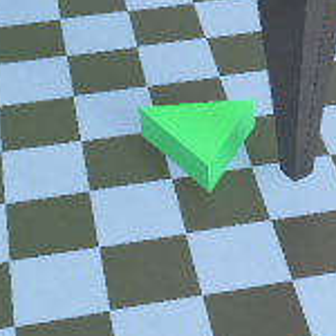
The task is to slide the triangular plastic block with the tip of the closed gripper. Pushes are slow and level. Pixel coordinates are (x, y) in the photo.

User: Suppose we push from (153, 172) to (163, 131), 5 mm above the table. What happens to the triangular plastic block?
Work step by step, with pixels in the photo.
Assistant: In the photo, it goes mostly up.
The center of mass is at (201, 136).
The push's line passes left of the center of mass.
Pushing up, left of the center of mass, turns it clockwise.
Answer: It slides, and turns clockwise by about 25° (seen from above).
